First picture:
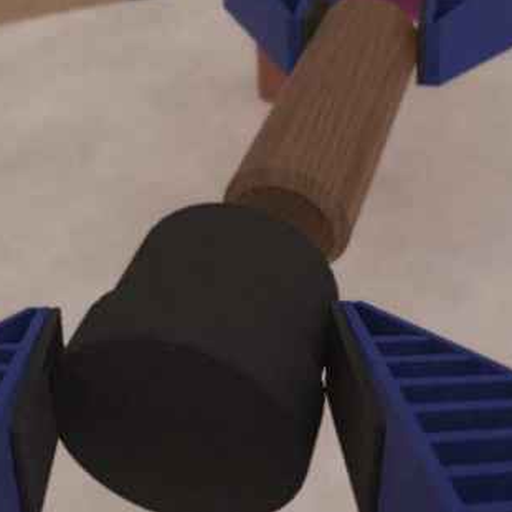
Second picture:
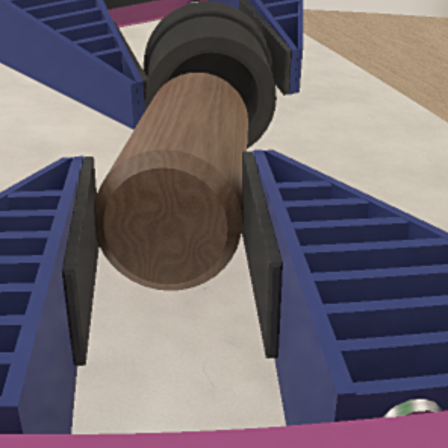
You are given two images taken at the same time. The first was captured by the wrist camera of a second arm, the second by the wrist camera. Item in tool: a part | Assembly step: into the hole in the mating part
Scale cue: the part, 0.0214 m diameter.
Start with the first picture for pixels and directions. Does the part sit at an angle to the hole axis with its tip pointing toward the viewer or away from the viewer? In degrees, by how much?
Away, 9.6 deg
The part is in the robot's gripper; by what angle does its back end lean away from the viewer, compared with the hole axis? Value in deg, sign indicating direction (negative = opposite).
-9.6
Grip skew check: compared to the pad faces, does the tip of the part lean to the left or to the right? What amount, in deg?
Left, 6.9 deg
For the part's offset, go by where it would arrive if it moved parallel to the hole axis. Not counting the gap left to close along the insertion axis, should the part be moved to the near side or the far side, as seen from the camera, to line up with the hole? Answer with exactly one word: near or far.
far
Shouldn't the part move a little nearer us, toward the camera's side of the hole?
No
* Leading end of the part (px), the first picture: (281, 228)
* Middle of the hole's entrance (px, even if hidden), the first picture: (235, 291)
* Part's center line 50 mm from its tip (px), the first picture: (357, 66)
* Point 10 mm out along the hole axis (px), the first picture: (252, 252)
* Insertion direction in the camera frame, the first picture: [-0.28, 0.61, -0.74]
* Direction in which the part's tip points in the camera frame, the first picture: [-0.36, 0.70, -0.62]
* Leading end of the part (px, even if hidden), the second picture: (198, 120)
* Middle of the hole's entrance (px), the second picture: (211, 100)
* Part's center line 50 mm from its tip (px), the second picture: (174, 196)
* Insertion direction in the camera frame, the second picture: [-0.02, -0.41, 0.91]
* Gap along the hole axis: 15 mm
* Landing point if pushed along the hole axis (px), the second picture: (196, 95)
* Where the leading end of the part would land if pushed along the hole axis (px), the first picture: (258, 287)
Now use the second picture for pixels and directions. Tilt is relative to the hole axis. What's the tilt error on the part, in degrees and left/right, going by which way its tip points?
5.1° right
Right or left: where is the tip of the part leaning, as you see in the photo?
right
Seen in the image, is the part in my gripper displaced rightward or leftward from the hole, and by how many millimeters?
Leftward, 3 mm
